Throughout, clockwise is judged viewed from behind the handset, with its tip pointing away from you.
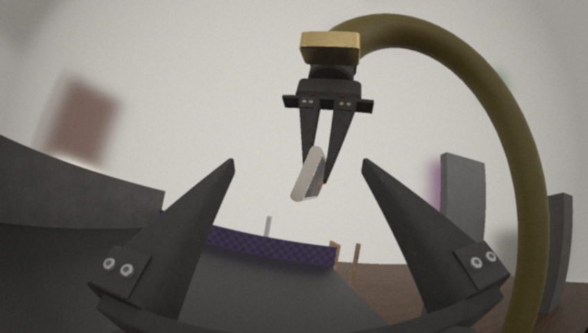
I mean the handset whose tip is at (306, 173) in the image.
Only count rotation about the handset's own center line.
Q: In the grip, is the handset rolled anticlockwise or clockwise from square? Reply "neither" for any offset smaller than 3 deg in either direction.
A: Anticlockwise

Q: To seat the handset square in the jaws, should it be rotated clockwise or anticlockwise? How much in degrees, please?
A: Clockwise, 17 deg

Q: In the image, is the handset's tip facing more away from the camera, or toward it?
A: Toward
